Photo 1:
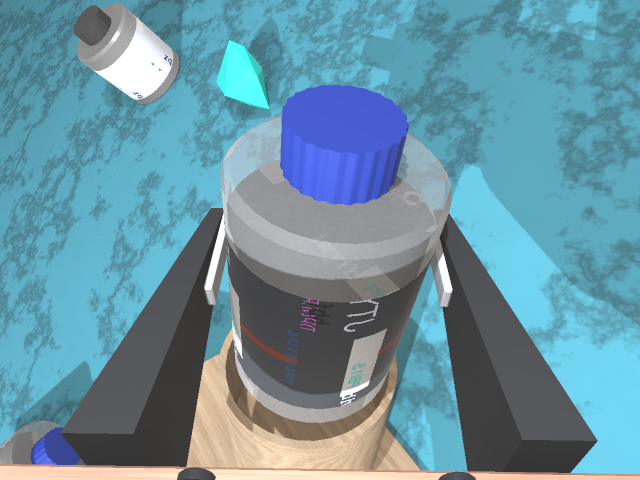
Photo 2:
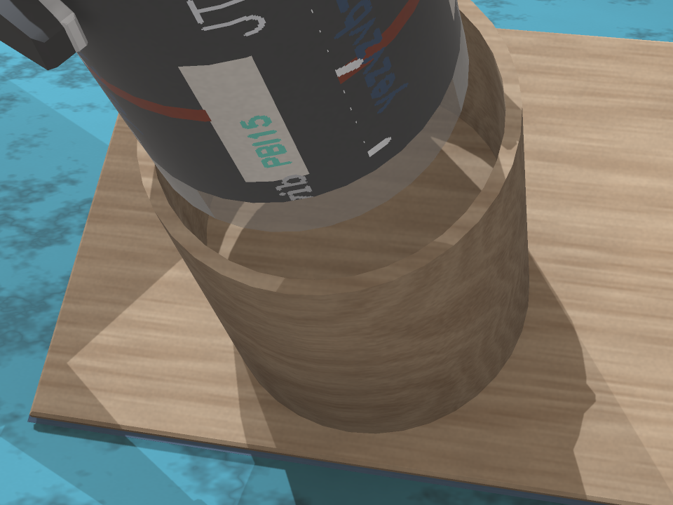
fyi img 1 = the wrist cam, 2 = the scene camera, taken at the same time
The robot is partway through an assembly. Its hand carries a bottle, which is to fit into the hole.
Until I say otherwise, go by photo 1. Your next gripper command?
Tilt the bottle's rear end 3° to the left and 3° further from the camera, pivoting on its leading end. Then slide it straight in.
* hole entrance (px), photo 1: [308, 360]
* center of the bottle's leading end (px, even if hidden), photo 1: [312, 350]
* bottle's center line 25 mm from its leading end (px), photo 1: [319, 303]
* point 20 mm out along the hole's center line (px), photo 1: [309, 323]
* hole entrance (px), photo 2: [325, 115]
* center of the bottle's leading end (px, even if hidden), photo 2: [305, 87]
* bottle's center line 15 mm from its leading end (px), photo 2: [279, 30]
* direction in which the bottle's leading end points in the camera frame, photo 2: [0.21, 0.42, 0.88]
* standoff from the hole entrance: 0.80 cm
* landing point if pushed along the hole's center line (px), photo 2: [313, 115]
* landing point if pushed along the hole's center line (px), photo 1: [311, 363]
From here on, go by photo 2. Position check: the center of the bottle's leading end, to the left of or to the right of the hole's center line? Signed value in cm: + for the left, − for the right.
+0.17
